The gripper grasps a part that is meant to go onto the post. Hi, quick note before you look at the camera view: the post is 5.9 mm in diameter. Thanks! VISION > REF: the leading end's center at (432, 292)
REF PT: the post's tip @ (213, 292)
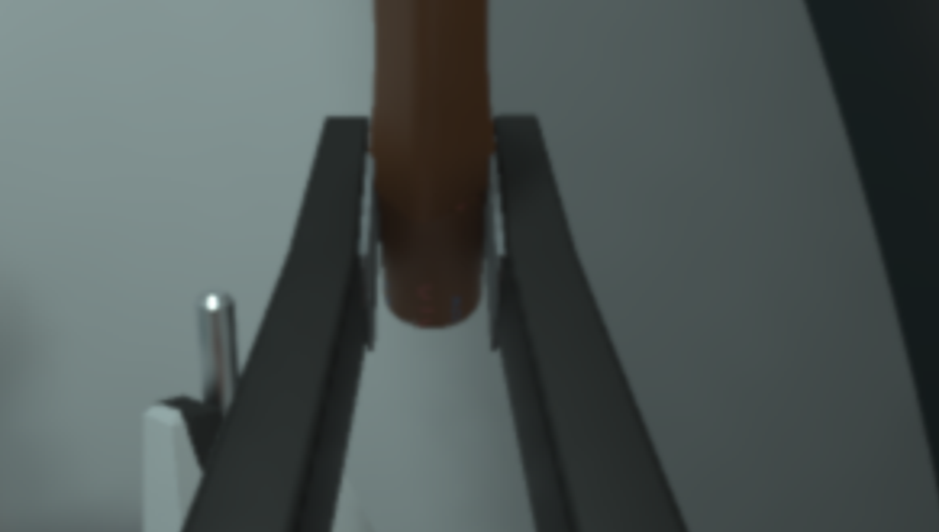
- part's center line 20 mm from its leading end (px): (432, 186)
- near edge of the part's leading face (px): (440, 330)
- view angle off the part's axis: 39°
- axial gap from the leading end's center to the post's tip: 3.2 mm
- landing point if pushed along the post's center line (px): (433, 315)
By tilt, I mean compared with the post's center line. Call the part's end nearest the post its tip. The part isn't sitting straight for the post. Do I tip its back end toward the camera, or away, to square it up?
Away
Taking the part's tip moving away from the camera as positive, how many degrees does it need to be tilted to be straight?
-30°
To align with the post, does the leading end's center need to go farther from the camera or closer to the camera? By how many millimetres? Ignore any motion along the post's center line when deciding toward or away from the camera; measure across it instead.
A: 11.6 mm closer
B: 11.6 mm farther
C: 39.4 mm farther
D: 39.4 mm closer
B
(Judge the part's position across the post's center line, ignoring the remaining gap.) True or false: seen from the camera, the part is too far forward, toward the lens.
True
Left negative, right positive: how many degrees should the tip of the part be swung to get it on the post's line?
-3°
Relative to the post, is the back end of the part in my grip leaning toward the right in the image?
No
